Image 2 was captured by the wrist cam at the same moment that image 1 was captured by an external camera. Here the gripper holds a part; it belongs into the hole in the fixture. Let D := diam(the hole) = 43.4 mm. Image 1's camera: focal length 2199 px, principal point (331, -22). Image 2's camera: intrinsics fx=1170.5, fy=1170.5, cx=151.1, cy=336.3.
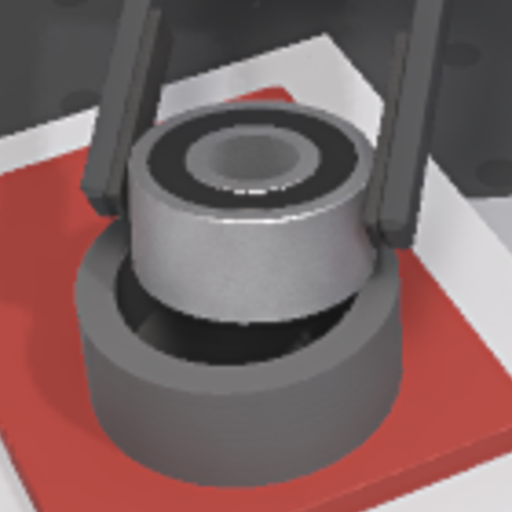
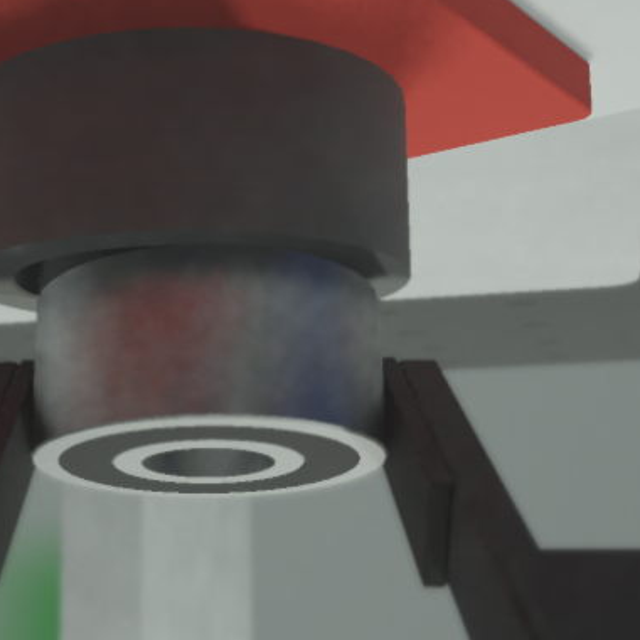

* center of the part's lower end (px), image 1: (254, 254)
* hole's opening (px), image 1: (237, 277)
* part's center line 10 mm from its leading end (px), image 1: (253, 205)
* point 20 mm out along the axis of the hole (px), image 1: (228, 189)
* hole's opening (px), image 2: (183, 285)
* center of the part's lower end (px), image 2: (206, 311)
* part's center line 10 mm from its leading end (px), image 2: (207, 387)
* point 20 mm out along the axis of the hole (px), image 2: (183, 440)
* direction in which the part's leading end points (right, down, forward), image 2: [0.00, -0.95, 0.33]
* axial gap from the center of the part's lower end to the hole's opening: 3.8 mm
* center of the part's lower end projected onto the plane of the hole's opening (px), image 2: (206, 281)
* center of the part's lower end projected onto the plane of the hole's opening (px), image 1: (255, 270)
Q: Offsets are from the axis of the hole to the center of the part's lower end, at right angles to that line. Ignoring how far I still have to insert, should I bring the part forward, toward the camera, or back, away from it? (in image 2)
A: I should bring it back.
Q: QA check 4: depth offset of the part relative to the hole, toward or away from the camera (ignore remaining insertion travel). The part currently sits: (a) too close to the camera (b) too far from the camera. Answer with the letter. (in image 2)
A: a
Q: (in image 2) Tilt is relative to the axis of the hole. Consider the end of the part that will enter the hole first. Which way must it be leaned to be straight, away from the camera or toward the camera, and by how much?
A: Toward the camera, 9.9°
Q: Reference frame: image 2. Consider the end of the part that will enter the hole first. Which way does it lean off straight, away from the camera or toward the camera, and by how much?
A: Away from the camera, 9.9°
